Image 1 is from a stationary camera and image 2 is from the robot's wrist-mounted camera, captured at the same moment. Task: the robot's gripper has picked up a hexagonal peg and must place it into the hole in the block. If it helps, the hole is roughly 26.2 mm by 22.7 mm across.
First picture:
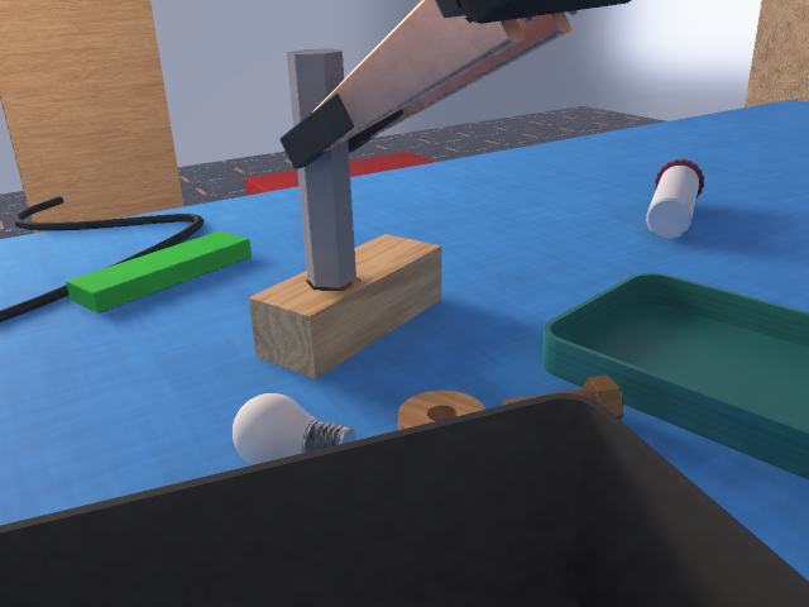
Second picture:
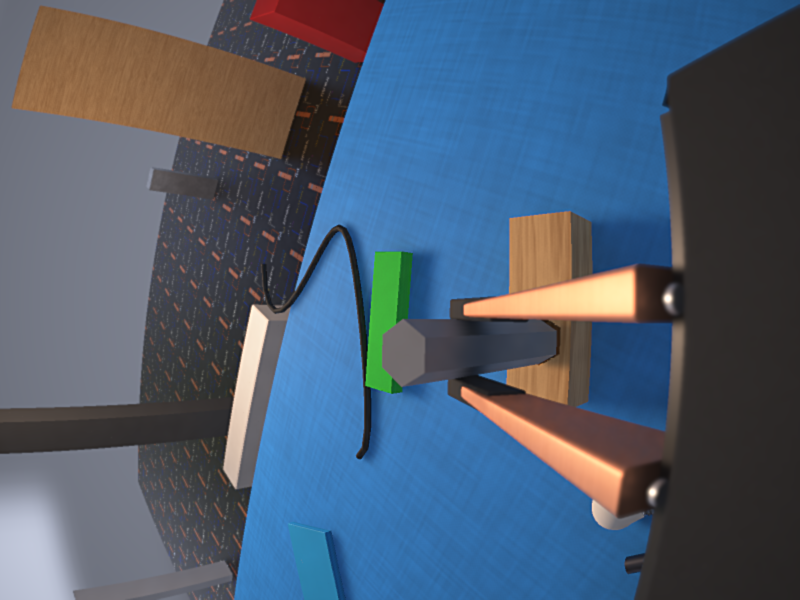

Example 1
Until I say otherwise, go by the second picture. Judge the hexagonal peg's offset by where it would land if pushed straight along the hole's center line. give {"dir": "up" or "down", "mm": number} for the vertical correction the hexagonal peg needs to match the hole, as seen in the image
{"dir": "up", "mm": 1}
